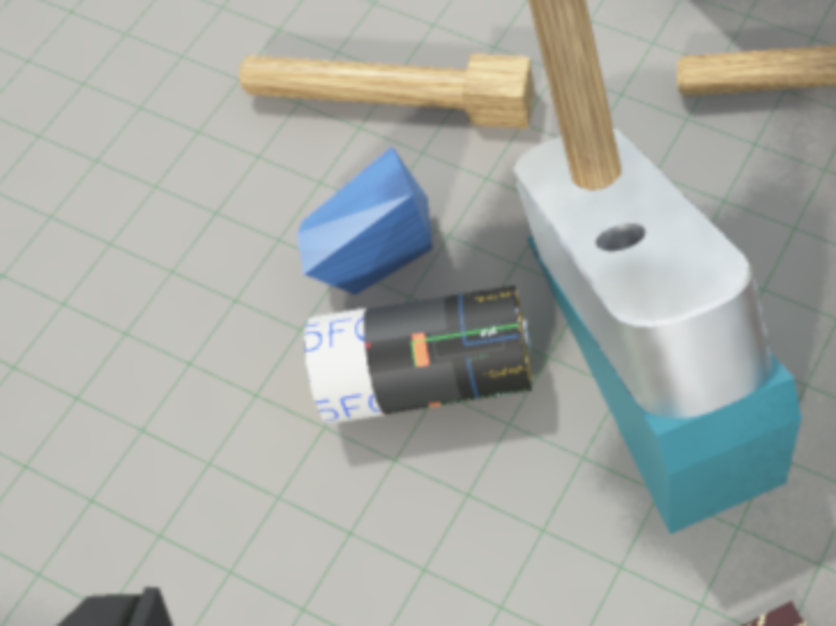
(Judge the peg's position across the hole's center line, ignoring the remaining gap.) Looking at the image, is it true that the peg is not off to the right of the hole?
Yes
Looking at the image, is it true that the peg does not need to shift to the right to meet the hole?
No
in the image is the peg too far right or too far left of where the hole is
too far left
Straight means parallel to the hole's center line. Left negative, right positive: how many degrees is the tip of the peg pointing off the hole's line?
-2.6°
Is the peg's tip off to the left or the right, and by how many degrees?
The left, 2.6°
